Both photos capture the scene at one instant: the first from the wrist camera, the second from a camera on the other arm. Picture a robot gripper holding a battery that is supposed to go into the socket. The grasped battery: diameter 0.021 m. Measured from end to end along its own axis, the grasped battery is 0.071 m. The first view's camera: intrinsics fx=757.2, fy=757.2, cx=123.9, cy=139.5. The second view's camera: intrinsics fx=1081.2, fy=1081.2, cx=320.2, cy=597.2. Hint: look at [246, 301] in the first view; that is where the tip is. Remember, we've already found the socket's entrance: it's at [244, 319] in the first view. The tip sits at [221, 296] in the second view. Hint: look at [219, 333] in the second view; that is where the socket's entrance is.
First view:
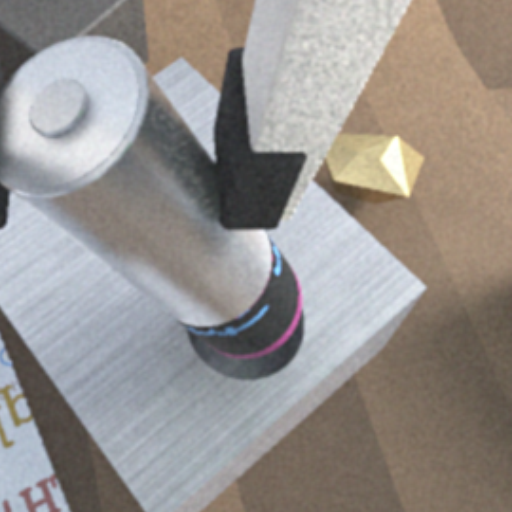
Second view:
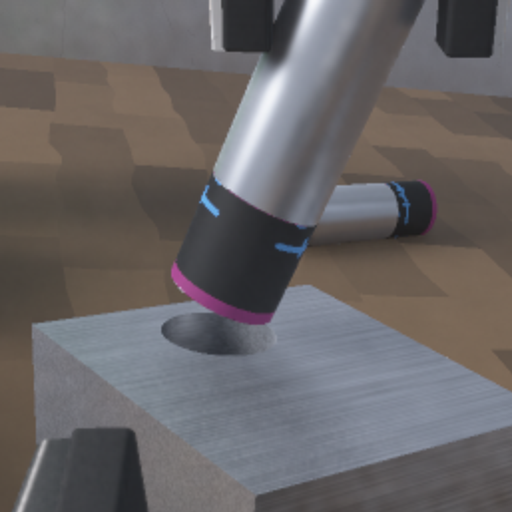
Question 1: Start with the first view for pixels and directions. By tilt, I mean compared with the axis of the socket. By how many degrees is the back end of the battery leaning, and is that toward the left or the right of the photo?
19°, toward the left.
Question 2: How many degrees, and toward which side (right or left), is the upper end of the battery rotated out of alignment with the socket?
19° to the left
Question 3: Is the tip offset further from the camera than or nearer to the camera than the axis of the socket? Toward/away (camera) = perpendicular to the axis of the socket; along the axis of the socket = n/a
Further
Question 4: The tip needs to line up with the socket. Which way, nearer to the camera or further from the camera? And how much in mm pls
Nearer, 1.0 mm
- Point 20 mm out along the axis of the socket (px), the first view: [250, 283]
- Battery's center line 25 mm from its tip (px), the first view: [199, 253]
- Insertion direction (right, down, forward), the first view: [0.09, 0.51, 0.85]
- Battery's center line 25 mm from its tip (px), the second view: [276, 173]
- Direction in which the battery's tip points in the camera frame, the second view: [-0.44, 0.74, 0.51]
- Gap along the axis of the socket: 7.8 mm
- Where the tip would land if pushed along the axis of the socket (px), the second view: [219, 335]
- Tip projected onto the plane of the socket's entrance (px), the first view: [244, 314]
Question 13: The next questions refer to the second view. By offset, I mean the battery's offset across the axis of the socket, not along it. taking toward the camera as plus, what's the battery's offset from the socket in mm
+1.0 mm
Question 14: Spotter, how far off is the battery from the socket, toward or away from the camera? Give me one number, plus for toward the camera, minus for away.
+1.0 mm
